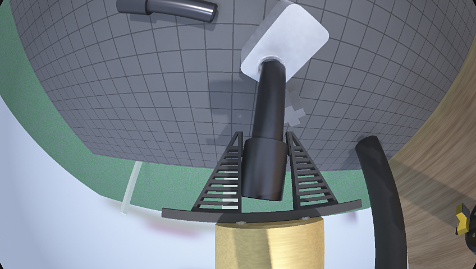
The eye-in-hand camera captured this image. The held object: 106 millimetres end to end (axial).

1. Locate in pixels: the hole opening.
(271, 69)

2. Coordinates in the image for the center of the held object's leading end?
(273, 68)

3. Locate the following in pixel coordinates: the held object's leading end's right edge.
(283, 67)

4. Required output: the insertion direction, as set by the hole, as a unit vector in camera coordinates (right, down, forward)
[0.04, -0.77, 0.63]

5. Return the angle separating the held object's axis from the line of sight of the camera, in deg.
47.3

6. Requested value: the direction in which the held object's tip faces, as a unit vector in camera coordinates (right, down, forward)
[0.16, -0.93, 0.32]

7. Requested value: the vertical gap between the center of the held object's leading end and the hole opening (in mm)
14.0

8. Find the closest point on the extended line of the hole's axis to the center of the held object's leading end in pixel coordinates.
(273, 76)

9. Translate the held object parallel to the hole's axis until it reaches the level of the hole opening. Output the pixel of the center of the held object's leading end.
(271, 61)

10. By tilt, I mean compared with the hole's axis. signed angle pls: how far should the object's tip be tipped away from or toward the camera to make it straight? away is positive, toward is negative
+16.6°

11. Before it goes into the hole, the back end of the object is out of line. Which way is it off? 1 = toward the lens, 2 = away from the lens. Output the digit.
2

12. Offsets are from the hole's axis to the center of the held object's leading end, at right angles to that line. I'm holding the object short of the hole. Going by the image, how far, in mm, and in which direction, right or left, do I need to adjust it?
2.2 mm, left

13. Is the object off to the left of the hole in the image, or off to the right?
It's off to the right.

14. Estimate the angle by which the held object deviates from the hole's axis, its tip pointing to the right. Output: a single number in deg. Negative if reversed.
13.6

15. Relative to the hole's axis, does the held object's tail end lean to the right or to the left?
Left

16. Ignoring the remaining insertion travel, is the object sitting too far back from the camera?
No.
